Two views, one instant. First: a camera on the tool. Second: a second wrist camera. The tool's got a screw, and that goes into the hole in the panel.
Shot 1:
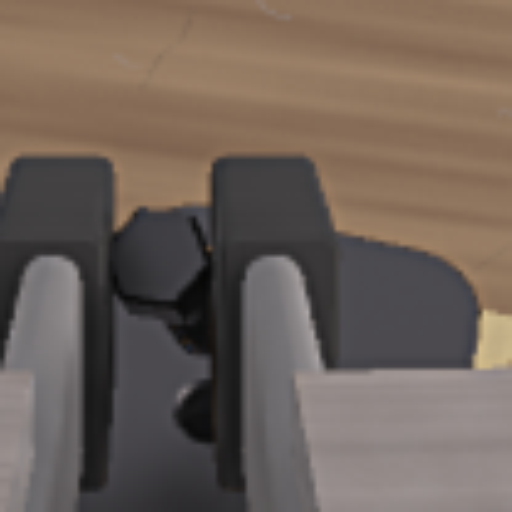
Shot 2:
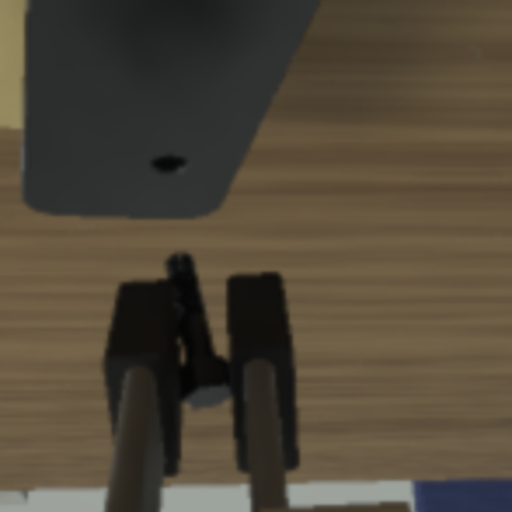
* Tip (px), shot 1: [202, 331]
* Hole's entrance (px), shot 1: [208, 411]
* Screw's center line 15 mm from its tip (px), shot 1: [176, 289]
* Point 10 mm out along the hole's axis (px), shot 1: [211, 370]
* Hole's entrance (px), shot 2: [169, 165]
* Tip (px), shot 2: [178, 260]
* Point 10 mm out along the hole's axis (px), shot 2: [171, 219]
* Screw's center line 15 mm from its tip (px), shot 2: [196, 339]
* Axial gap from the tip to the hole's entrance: 17 mm
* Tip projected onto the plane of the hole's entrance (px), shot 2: [175, 166]
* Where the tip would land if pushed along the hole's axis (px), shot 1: [198, 404]

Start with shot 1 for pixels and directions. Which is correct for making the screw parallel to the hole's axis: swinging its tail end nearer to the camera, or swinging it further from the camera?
Further

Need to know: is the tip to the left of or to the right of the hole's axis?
Left

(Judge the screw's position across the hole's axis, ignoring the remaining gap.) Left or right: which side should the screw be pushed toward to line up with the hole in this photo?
right

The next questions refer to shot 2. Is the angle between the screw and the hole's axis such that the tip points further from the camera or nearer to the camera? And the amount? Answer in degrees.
12° further

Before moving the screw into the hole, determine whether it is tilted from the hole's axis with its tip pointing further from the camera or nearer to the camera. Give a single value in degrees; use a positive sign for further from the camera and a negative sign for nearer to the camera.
12
